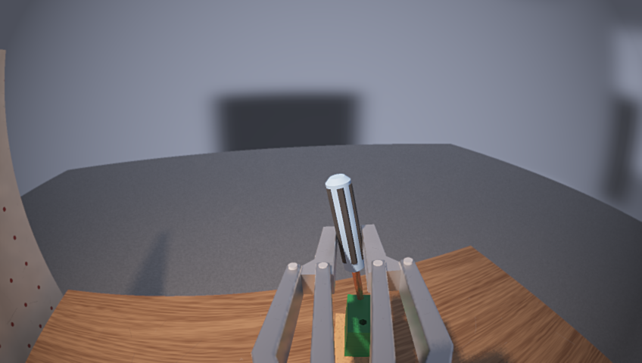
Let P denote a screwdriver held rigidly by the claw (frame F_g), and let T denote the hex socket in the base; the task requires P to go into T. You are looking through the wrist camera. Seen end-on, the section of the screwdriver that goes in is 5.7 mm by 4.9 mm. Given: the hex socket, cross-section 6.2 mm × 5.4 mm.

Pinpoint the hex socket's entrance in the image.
(362, 322)

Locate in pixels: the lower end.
(360, 298)

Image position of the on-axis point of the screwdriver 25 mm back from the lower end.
(356, 274)

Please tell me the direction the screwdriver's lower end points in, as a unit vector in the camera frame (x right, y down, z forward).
[0.21, 0.93, 0.29]

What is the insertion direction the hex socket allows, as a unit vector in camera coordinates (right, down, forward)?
[-0.01, 0.95, 0.33]

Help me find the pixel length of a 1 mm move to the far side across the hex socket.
1.0

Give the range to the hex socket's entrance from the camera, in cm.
18.7 cm

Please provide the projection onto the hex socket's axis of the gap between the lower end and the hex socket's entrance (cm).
0.22 cm

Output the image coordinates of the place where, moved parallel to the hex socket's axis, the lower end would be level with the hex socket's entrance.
(360, 299)

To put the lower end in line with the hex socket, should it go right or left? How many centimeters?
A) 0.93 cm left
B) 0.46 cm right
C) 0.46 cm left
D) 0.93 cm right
B

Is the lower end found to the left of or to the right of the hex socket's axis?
left

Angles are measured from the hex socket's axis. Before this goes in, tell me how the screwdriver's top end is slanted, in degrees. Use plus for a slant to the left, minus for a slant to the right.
+12.7°

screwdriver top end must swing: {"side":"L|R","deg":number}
{"side":"R","deg":12.7}

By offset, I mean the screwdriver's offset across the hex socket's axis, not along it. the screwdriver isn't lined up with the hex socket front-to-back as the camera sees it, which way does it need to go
forward, toward the camera

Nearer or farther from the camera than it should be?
farther

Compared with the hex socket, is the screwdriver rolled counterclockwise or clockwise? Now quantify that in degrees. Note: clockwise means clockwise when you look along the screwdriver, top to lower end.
Unclear from this view: probably between 22.0° clockwise and 18.0° counterclockwise. I'd look again from closer, or from another side.
